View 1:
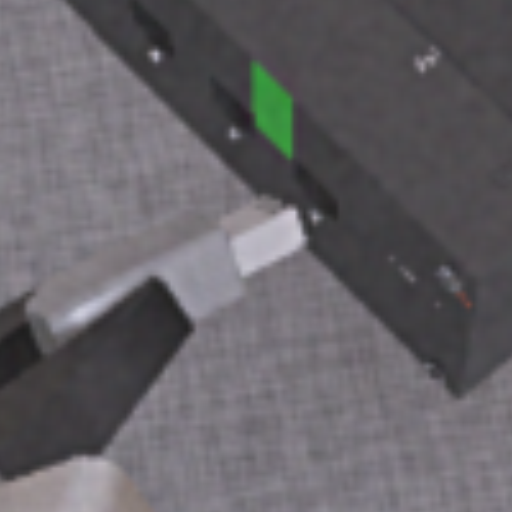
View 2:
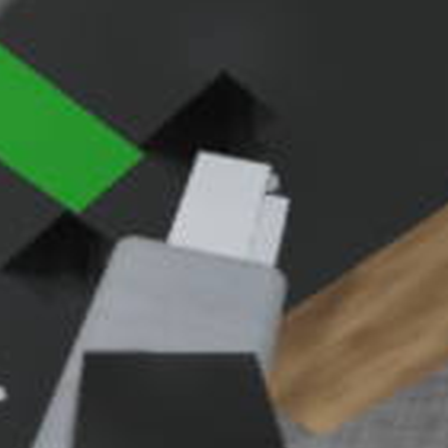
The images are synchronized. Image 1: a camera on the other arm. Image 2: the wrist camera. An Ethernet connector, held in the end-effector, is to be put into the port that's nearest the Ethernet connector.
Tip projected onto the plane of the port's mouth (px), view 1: (311, 199)
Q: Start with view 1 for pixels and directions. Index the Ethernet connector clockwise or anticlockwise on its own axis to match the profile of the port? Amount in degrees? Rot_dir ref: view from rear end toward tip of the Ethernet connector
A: 39° clockwise
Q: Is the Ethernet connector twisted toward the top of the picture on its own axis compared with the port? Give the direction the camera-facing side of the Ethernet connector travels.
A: Yes
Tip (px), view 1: (285, 218)
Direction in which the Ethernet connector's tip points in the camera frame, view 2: [0.22, -0.70, 0.68]
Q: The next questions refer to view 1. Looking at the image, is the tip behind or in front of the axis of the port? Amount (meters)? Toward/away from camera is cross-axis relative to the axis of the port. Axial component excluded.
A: 0.005 m behind
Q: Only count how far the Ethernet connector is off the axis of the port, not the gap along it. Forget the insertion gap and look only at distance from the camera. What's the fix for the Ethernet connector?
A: Move it toward the camera.
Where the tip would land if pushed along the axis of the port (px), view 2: (229, 165)
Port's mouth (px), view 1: (315, 190)
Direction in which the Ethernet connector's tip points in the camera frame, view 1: [0.81, -0.48, 0.33]
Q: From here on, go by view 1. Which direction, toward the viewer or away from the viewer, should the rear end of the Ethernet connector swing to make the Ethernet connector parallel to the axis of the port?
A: Away
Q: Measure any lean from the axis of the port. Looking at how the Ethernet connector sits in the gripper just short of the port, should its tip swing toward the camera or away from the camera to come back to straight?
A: Its tip should swing 4° toward the camera.
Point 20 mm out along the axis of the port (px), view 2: (201, 273)
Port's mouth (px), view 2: (206, 132)
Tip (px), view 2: (229, 206)
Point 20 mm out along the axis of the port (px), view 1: (232, 253)
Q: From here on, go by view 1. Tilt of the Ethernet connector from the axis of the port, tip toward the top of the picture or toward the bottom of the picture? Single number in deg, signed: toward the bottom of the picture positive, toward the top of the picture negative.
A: +10
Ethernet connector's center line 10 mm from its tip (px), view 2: (207, 275)
